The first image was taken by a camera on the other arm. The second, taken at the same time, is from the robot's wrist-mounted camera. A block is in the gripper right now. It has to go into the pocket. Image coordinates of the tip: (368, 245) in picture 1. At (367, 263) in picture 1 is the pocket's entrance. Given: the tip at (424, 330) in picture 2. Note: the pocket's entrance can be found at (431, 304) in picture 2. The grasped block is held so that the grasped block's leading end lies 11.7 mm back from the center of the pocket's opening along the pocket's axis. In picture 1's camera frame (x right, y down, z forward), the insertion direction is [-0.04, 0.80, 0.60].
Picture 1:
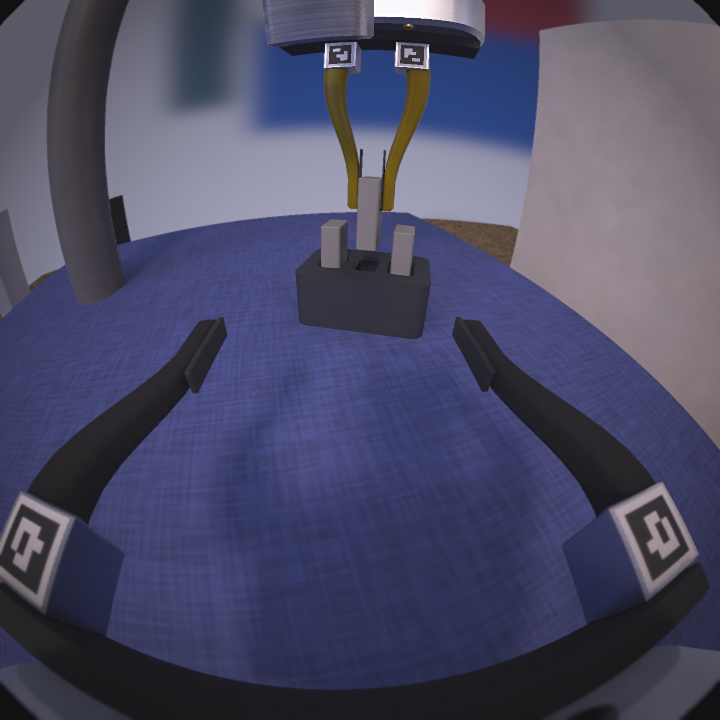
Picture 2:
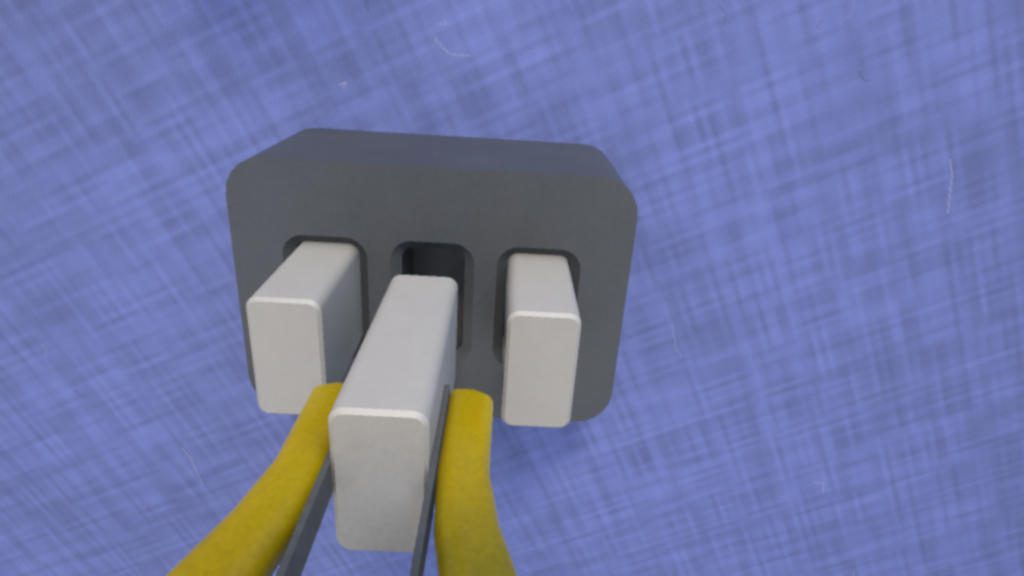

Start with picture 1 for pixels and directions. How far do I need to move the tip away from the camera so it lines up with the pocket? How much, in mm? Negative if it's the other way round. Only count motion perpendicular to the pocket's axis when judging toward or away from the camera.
0

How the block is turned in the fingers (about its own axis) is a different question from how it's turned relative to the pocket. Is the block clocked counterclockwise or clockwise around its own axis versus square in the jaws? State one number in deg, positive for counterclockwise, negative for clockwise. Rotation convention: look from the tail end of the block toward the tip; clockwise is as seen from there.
0

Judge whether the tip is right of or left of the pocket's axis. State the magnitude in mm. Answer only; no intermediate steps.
0 mm
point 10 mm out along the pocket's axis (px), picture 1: (368, 248)
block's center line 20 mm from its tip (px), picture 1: (370, 214)
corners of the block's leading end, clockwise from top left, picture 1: (362, 240), (379, 242), (374, 251), (356, 249)
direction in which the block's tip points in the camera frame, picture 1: [-0.04, 0.80, 0.60]
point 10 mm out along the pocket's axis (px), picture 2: (425, 327)
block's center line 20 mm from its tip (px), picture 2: (407, 388)
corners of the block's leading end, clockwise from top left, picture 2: (394, 276), (455, 279), (452, 380), (396, 377)
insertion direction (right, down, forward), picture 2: [0.00, -0.40, 0.92]
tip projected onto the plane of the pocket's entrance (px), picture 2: (431, 304)
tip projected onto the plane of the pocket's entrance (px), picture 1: (367, 263)
